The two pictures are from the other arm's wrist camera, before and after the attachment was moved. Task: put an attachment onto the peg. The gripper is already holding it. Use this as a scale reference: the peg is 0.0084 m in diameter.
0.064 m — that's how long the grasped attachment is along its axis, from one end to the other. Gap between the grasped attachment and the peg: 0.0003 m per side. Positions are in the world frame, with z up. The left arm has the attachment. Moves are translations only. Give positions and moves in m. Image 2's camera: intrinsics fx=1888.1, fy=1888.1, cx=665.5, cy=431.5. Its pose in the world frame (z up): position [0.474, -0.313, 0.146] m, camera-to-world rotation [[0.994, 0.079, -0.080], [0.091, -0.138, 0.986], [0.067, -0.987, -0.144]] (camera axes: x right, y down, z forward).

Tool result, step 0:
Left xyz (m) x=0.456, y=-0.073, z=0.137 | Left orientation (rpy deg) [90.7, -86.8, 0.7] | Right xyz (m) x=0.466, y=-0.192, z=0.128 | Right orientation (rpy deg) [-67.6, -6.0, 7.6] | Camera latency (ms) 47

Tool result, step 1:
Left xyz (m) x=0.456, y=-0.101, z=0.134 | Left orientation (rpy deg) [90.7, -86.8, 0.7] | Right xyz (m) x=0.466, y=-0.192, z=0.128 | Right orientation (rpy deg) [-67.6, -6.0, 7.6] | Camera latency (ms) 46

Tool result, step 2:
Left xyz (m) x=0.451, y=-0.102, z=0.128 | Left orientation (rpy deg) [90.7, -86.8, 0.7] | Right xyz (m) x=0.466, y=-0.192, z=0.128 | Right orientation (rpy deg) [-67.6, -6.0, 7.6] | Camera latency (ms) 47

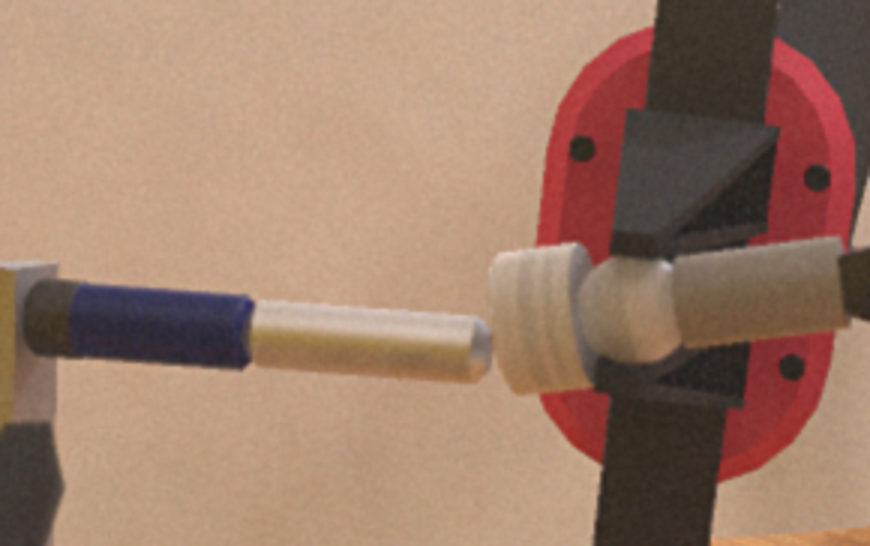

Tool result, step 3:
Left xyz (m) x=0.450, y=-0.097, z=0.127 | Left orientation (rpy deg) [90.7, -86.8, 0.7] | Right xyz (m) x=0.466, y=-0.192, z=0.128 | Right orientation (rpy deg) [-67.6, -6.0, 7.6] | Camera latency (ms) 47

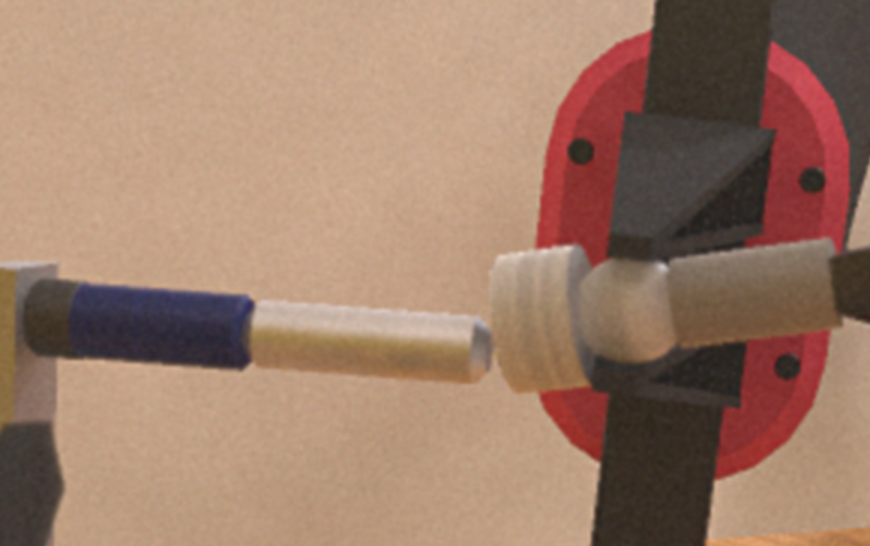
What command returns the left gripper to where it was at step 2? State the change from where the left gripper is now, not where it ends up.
x=0.001, y=-0.005, z=0.001
